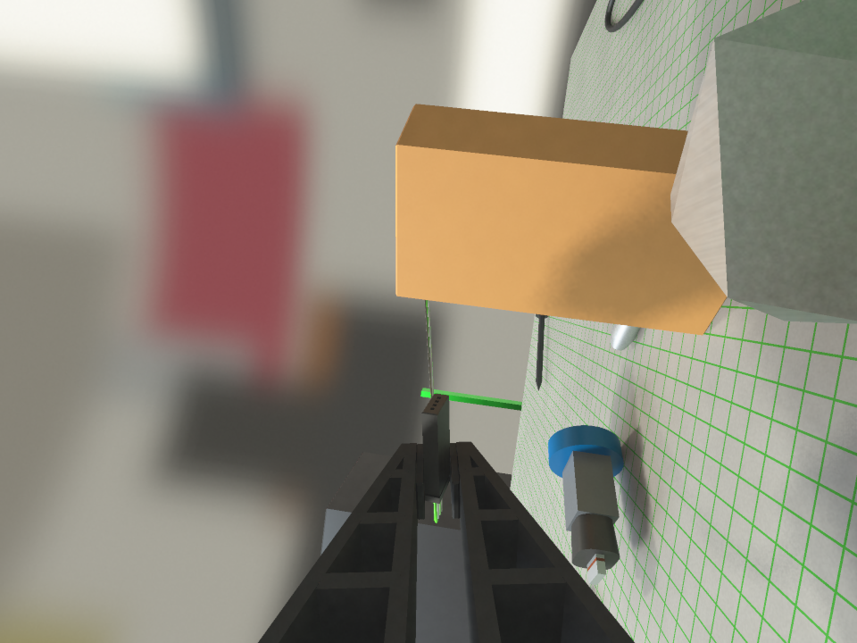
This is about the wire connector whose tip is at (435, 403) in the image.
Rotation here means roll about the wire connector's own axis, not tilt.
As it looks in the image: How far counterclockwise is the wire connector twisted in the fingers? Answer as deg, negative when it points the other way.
-19.1
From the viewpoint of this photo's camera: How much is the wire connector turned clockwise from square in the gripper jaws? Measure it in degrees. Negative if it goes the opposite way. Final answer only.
19.1
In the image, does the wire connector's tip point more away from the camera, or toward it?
Toward
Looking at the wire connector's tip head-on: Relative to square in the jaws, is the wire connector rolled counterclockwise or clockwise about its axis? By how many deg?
Clockwise, 19.1°
